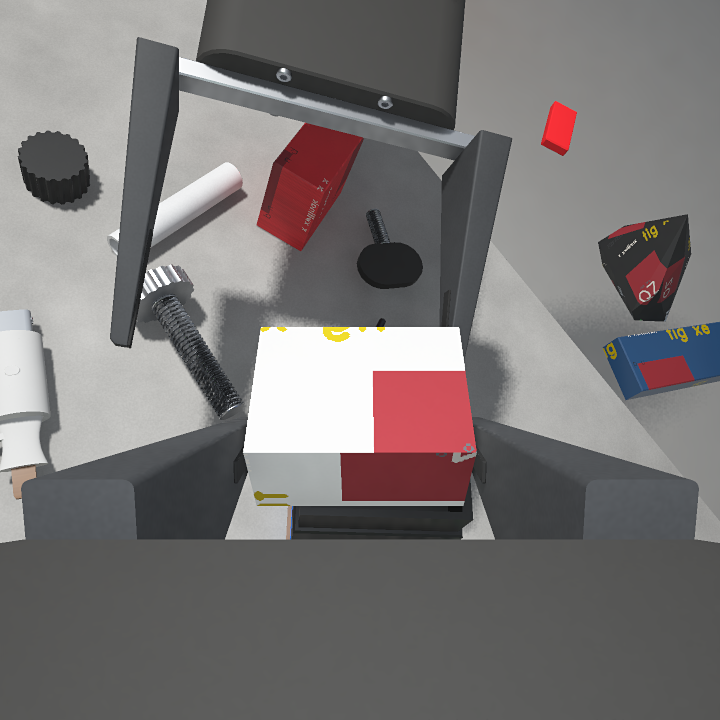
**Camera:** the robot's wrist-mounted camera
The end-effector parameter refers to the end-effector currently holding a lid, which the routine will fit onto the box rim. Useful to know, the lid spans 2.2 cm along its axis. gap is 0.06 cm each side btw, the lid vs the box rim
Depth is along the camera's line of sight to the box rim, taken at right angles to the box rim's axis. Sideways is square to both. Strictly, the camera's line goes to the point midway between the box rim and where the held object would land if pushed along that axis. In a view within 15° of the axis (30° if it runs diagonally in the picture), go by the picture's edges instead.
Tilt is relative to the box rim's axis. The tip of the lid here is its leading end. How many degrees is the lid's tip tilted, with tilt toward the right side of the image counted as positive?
11.7°

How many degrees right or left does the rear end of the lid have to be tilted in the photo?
11.7° right.

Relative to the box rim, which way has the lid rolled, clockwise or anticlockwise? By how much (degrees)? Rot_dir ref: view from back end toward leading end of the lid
Clockwise, 0.5°

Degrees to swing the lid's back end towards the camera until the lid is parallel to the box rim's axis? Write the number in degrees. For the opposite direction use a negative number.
12.0

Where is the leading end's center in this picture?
(360, 442)

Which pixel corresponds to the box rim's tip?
(387, 456)

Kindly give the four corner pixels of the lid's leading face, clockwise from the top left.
(271, 386), (448, 386), (463, 506), (256, 506)

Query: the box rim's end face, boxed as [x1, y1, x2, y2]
[299, 395, 473, 520]

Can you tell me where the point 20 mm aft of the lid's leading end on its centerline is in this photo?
(360, 391)

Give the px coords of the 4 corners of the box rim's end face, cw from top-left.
(305, 395), (465, 403), (473, 520), (299, 514)

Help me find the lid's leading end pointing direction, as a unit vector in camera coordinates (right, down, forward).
[0.00, 0.66, 0.75]

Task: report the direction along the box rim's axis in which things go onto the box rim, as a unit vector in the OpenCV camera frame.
[-0.11, 0.43, 0.90]

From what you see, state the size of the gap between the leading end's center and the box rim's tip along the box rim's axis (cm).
0.77 cm

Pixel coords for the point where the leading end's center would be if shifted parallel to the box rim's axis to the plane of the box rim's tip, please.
(356, 451)
